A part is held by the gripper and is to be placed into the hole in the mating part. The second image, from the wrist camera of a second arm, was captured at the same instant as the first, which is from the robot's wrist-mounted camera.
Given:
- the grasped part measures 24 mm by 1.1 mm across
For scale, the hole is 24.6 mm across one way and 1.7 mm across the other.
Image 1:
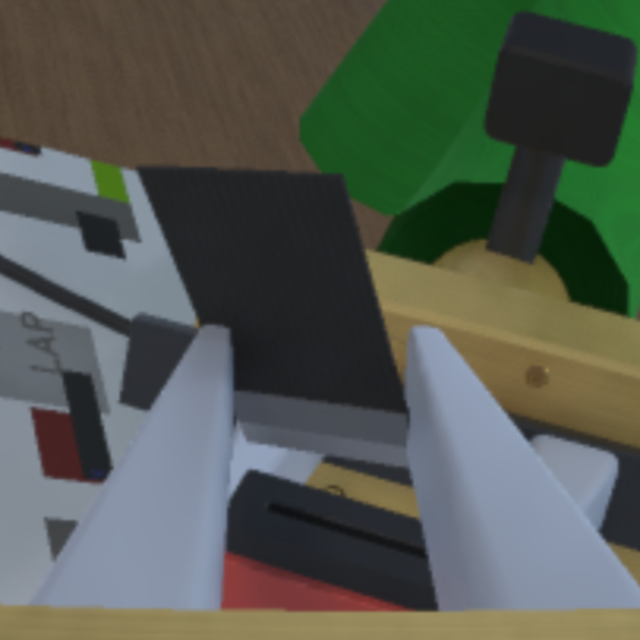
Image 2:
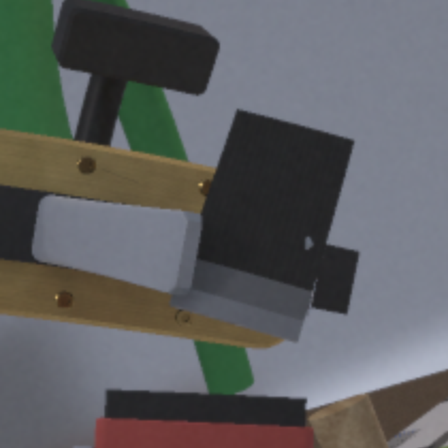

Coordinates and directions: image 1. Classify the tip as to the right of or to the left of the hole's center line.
left
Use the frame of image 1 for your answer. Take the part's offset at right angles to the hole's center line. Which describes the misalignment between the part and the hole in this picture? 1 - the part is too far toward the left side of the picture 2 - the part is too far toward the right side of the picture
1
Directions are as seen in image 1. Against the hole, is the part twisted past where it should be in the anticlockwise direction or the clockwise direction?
clockwise
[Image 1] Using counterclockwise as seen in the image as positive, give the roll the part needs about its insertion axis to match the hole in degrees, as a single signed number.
4.3
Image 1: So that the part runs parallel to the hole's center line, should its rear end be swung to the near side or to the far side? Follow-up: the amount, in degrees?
10.9° to the far side
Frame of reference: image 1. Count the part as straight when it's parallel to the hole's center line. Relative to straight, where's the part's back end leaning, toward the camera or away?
It's leaning toward the camera.
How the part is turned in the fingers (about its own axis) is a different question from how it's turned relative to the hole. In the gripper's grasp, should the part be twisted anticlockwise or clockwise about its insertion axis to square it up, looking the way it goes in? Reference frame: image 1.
Anticlockwise
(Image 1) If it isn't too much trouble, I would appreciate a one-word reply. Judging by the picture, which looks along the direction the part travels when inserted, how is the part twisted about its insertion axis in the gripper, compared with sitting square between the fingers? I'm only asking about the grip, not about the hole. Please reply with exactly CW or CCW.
CW
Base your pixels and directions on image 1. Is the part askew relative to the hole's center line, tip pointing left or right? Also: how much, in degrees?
17.8° right
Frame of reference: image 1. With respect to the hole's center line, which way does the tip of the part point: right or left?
right
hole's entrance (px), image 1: [354, 531]
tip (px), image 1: [332, 452]
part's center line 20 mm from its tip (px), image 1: [293, 339]
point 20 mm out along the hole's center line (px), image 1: [374, 413]
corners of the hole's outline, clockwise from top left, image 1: [269, 500], [445, 553], [442, 562], [265, 508]
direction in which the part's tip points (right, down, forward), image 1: [0.28, 0.69, 0.67]
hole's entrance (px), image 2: [205, 393]
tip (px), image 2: [233, 323]
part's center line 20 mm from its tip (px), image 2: [263, 228]
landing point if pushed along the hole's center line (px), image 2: [230, 395]
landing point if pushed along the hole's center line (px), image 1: [321, 526]
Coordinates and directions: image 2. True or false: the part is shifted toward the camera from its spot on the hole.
False
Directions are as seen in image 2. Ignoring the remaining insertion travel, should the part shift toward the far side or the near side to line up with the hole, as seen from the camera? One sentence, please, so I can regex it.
It should shift toward the near side.
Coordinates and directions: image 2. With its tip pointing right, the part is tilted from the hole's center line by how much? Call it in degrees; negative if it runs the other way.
-14.8
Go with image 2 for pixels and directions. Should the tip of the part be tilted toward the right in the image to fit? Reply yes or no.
yes
